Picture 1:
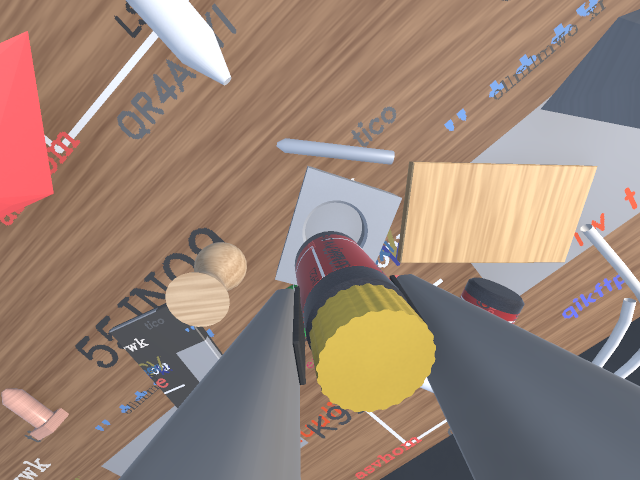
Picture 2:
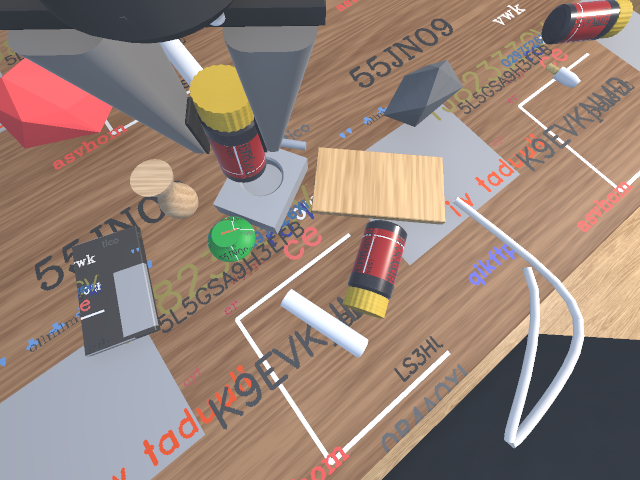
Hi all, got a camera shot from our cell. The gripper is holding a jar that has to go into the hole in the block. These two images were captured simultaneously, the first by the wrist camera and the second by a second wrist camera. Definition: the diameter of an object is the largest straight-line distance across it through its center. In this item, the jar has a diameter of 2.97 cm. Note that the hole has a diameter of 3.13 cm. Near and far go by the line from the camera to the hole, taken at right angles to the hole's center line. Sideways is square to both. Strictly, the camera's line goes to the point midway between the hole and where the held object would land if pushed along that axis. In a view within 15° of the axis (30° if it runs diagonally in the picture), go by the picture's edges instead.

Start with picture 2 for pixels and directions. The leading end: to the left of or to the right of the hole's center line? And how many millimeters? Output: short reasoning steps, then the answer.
Leading end at [244, 164], hole at [261, 175]
Gap along the axis ≈ 24.1 mm
Pushed straight in, it lands at [252, 182]
Its miss has a component of 10.5 px to the left
Scale that way ≈ 1.33 px/mm
Offset = 10.5 / 1.33 = 7.9 mm
Answer: left, 7.9 mm

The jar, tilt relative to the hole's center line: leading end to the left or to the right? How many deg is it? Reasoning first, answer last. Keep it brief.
Leading end at [244, 164]
50 mm back along its center line: [227, 106]
If it were straight, that would be at [217, 107]
The difference has a component of 9.7 px to the right
At about 2.06 px/mm, that's 9.7 / 2.06 = 4.7 mm
Its back end leans asin(4.7 / 50) = 5° that way, so its leading end points to the left
Answer: left, 5°

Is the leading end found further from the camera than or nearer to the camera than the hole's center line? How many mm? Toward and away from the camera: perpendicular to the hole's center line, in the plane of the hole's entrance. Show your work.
Picture 2: leading end at [244, 164], hole at [261, 175]
Picture 1: leading end at [328, 262], hole at [335, 233]
Let g be the gap along the axis, d the offset away from picture 2's camera, and s the offset to the right in picture 2
s ≈ -7.8 mm
In picture 2 it looks 10.5 mm out along the axis: 0.53 g + 0.85 d + 0.03 s = 10.5
In picture 1 it looks 10.9 mm out along the axis: 0.32 g - 0.94 d - 0.12 s = 10.9
Solving: g = 24.1 mm, d = -2.4 mm
Answer: nearer, 2.4 mm
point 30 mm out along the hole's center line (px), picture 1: [343, 254]
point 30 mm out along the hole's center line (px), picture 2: [251, 152]
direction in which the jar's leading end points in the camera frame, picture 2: [-0.10, 0.30, 0.95]
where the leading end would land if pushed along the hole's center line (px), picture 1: [324, 243]
